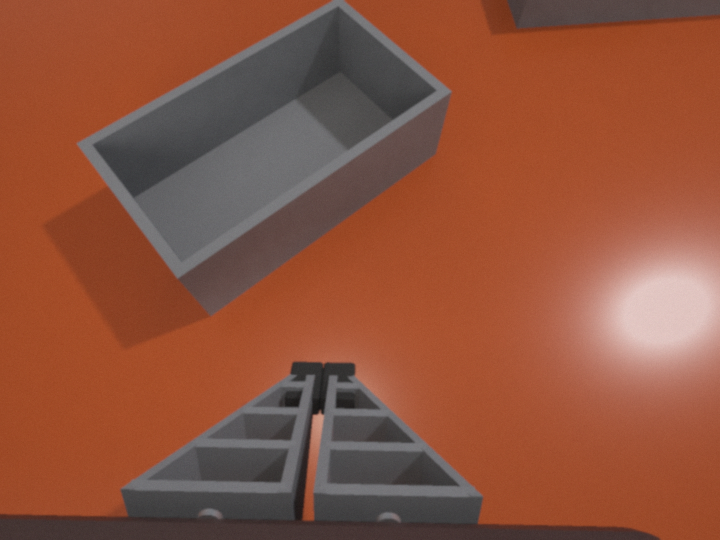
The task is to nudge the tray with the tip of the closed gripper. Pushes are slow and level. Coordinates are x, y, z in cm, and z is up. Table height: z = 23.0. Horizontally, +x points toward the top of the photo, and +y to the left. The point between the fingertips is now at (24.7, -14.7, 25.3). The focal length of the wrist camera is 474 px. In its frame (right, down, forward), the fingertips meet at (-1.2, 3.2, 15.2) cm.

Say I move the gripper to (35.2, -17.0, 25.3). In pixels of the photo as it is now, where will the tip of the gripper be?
(386, 113)

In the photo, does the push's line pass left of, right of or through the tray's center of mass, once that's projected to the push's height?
Right of it

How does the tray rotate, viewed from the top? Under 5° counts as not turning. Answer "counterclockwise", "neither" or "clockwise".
counterclockwise

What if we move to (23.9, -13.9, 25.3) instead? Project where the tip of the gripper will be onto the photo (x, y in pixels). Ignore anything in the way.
(296, 395)
